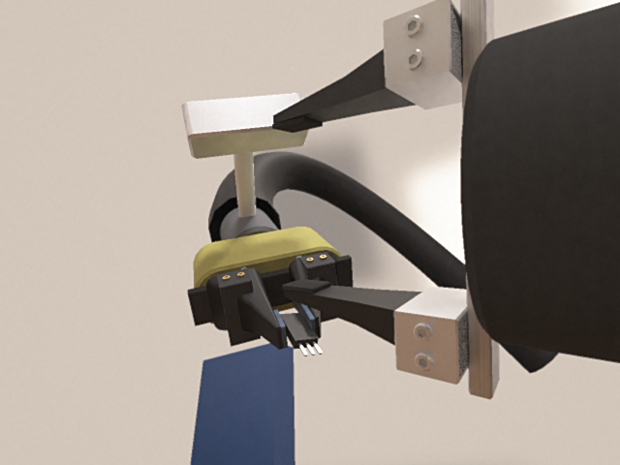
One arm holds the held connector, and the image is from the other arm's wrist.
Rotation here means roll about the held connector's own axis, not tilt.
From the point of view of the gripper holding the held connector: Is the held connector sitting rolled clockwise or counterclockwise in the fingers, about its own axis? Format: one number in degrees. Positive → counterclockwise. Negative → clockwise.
13.3
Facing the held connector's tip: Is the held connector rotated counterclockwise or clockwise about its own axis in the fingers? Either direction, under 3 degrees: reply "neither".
Clockwise
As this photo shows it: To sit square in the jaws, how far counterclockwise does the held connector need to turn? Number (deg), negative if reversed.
13.3
